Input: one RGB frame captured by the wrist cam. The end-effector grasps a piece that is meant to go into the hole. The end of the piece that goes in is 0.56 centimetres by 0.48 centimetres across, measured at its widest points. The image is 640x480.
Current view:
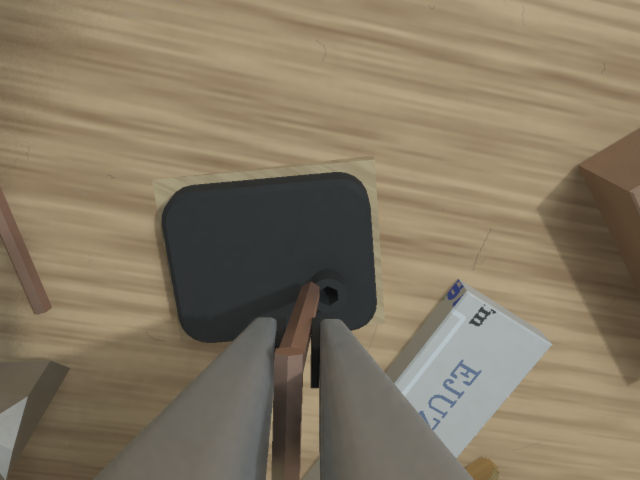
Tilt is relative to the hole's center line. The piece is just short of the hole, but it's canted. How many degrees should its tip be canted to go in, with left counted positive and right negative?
+2.8°

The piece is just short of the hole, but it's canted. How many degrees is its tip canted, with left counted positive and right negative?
-2.8°

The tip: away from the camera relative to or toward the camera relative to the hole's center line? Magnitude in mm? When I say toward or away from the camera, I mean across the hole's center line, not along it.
Toward, 2.3 mm

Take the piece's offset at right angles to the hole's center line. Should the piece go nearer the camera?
No

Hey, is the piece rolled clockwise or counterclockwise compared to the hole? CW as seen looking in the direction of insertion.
Clockwise

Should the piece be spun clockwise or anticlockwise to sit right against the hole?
anticlockwise

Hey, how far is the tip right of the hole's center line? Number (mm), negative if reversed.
-4.8

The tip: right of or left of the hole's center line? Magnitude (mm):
Left, 4.8 mm

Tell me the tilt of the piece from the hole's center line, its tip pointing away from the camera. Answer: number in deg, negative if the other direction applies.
13.5

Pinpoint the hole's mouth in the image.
(328, 295)

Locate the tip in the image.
(310, 291)

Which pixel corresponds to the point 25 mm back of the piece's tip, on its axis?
(304, 312)

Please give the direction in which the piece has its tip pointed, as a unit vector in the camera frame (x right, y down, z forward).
[0.04, -0.12, 0.99]

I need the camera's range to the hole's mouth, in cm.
18.5 cm

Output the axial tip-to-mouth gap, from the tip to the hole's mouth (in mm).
1.6 mm

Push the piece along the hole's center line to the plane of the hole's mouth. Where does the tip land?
(310, 288)

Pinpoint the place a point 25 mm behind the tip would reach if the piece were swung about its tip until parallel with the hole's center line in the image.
(310, 335)
